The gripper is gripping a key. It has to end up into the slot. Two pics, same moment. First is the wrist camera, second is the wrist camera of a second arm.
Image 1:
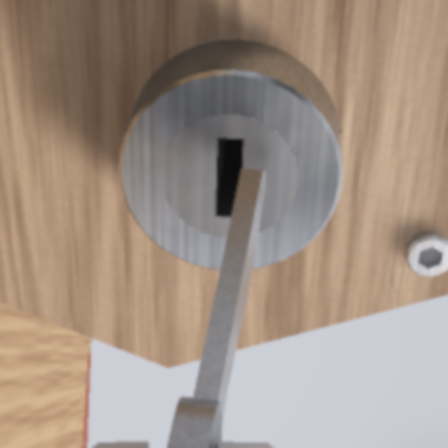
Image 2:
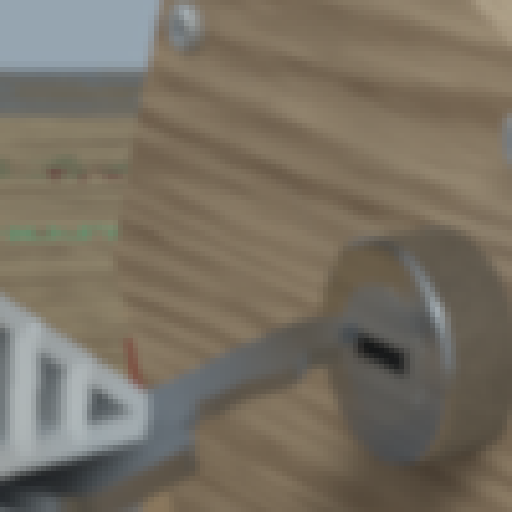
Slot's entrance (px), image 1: [229, 178]
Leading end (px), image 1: [255, 179]
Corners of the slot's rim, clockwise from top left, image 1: [217, 137], [243, 138], [240, 217], [215, 216]
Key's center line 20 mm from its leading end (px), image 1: [225, 331]
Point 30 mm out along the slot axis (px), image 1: [208, 343]
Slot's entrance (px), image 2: [381, 353]
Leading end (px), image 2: [347, 327]
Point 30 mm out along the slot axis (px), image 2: [126, 404]
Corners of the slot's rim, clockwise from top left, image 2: [356, 329], [408, 352], [408, 378], [356, 354]
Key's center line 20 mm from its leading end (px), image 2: [220, 391]
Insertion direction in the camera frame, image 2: [0.76, -0.22, 0.61]
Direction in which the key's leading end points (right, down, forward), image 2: [0.53, -0.39, 0.75]
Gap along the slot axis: 3 mm
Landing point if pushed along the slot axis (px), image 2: [372, 322]
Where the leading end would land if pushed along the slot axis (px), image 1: [256, 166]
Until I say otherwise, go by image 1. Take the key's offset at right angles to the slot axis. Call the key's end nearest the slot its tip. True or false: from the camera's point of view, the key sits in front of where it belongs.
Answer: True
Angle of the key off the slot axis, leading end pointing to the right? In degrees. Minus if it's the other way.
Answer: 4
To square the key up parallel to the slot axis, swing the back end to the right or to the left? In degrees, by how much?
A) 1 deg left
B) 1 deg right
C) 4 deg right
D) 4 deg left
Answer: C
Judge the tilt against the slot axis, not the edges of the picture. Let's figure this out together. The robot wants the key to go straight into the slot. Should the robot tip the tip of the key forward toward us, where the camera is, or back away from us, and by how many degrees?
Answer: Back away from us, 18 degrees.
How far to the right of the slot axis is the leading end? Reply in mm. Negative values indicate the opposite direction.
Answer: 3
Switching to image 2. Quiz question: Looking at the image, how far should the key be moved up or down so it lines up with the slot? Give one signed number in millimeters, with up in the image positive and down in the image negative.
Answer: -3 mm
